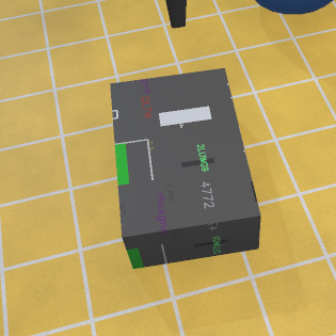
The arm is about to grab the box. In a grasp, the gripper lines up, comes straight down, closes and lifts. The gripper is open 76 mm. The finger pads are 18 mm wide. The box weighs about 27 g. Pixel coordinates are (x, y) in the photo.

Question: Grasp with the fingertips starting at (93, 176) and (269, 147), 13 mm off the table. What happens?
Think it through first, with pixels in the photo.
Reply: Way in: clear.
The fingers overlap it by 13 mm from their tips.
Width at the pads: 51 mm
Once gripped, the pads press on it head-on.
Weight: about 27 g
Center of mass: (181, 163), 0 mm horizontally from the middle of where it's gripped
The pads can hold that.
Answer: It's held firmly, and lifts cleanly.
